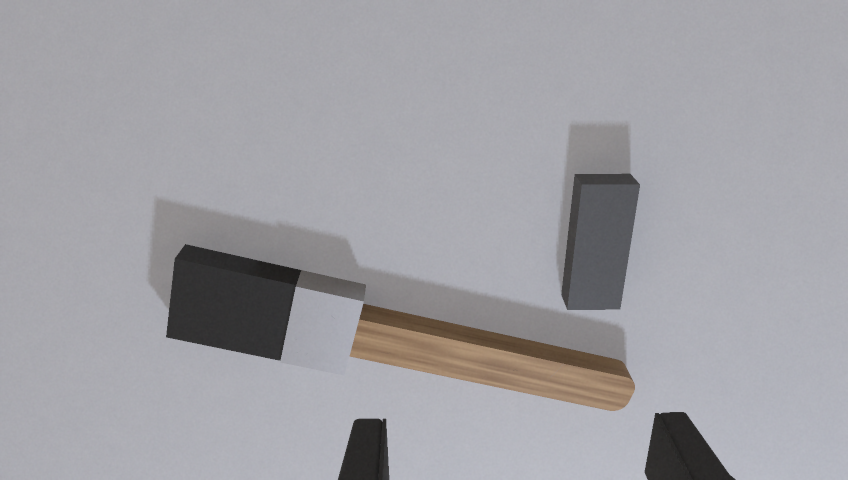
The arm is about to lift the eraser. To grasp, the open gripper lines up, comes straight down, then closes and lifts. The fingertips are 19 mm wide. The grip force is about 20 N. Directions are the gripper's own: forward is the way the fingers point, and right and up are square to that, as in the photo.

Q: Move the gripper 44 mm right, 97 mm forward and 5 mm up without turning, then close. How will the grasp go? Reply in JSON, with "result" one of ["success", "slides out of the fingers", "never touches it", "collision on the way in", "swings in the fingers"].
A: {"result": "success"}

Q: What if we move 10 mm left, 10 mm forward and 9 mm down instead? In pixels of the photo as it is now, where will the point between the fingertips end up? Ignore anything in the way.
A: (473, 444)

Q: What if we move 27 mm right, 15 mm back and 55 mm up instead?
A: (695, 272)

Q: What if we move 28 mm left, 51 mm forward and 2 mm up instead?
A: (405, 324)

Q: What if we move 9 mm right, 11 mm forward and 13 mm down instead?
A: (544, 453)

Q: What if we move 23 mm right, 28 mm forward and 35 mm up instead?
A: (598, 261)

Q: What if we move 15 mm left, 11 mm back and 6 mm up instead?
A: (459, 463)
